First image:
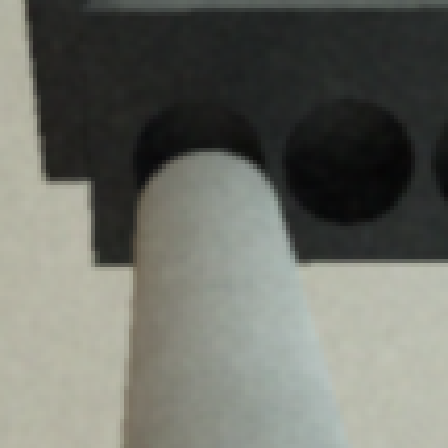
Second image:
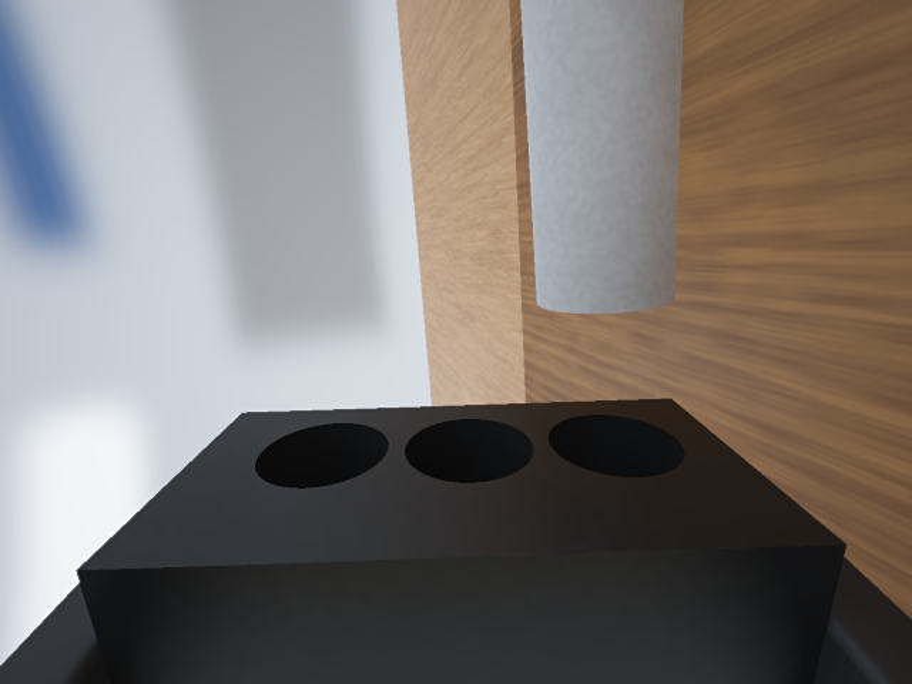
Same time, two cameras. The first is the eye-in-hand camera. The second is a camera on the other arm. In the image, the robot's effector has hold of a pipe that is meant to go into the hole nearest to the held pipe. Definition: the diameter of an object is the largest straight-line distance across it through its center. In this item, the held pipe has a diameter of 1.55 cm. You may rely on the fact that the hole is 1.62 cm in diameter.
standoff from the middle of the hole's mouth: 18.0 mm
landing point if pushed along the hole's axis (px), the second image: (595, 435)
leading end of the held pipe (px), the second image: (602, 298)
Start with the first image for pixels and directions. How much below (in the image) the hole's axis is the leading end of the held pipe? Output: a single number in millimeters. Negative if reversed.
1.7
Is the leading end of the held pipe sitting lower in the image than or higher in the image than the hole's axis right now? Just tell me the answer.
lower
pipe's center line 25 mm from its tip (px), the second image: (599, 62)
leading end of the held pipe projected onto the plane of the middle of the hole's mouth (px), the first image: (214, 177)
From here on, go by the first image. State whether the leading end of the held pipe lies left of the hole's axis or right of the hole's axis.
right
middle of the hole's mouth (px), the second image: (613, 441)
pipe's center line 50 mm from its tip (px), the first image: (230, 417)
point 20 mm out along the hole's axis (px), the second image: (624, 283)
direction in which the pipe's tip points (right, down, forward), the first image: [-0.09, -0.27, 0.96]
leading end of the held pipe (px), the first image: (208, 220)
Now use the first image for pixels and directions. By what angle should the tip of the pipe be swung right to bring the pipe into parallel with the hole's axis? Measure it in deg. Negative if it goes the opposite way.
4
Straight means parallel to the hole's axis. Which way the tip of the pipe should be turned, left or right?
It should be turned to the right.
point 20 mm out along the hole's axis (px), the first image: (190, 211)
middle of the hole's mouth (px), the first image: (199, 164)
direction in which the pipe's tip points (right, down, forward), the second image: [0.10, 0.96, 0.27]
